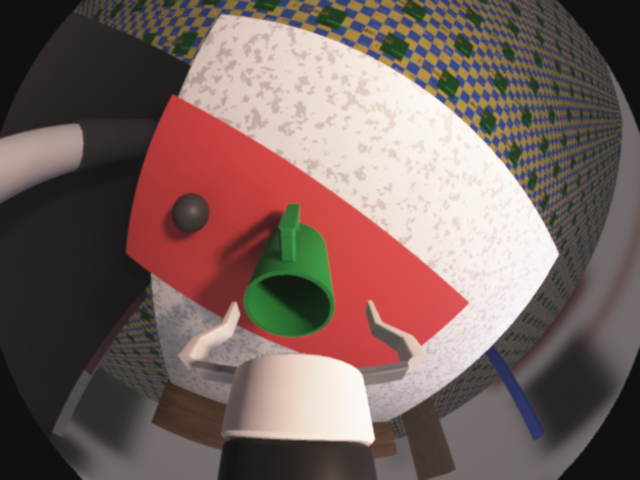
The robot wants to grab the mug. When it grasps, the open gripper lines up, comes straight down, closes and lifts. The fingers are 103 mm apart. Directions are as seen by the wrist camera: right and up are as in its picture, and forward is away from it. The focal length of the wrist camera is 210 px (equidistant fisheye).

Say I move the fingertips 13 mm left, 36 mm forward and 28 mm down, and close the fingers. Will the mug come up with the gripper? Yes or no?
No

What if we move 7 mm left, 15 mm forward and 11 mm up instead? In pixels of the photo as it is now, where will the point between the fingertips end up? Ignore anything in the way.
[293, 291]

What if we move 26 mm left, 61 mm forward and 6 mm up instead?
[282, 285]

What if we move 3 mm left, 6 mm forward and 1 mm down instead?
[298, 308]

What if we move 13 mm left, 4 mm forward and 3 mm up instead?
[285, 304]
